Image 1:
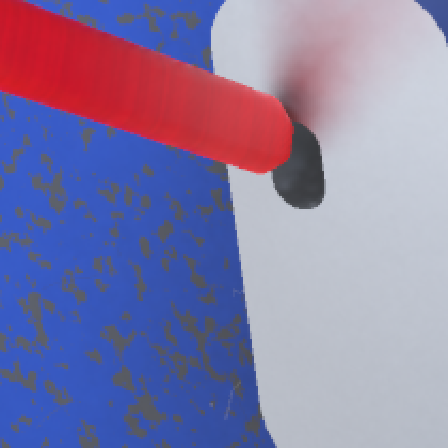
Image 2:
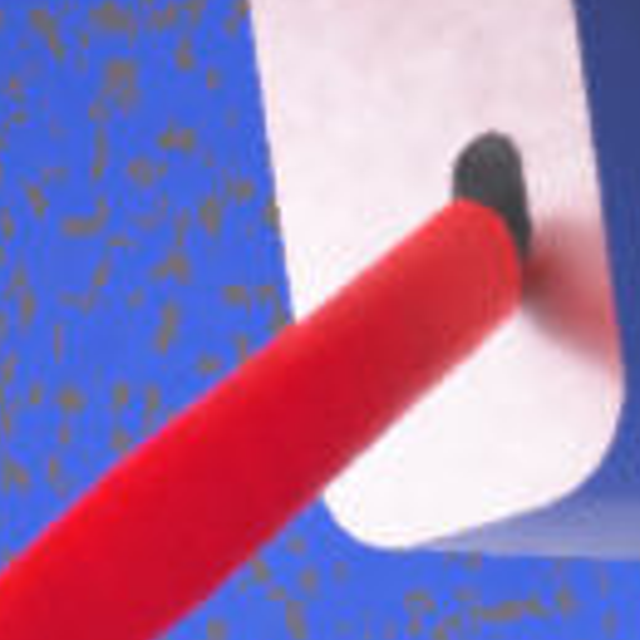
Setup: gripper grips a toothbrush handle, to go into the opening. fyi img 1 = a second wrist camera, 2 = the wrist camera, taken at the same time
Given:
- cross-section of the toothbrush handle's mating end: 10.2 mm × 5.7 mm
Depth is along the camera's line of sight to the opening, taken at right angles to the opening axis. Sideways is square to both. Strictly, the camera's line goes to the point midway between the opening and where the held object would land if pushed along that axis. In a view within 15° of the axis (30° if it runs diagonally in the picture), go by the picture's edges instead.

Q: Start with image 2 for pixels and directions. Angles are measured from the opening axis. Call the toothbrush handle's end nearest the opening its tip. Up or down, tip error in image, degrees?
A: Up 21°
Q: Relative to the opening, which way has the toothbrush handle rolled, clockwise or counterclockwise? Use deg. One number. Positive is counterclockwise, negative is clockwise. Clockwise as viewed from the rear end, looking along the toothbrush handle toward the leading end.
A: 0
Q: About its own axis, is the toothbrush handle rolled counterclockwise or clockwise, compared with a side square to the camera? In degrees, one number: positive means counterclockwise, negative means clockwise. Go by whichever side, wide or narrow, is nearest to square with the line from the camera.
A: -18
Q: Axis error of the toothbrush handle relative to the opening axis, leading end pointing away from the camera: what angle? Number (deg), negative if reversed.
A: 20
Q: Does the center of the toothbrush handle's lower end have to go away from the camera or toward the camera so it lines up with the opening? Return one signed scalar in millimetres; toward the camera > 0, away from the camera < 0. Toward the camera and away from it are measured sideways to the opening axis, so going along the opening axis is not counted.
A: -2
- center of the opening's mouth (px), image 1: [296, 164]
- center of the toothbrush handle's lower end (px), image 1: [280, 140]
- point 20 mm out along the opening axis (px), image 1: [222, 215]
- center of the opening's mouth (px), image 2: [490, 208]
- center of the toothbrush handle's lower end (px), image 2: [493, 249]
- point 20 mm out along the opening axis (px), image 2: [325, 173]
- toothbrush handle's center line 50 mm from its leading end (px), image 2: [208, 493]
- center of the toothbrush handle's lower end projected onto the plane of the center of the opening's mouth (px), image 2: [505, 251]
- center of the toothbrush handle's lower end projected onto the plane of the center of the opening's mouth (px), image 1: [286, 136]
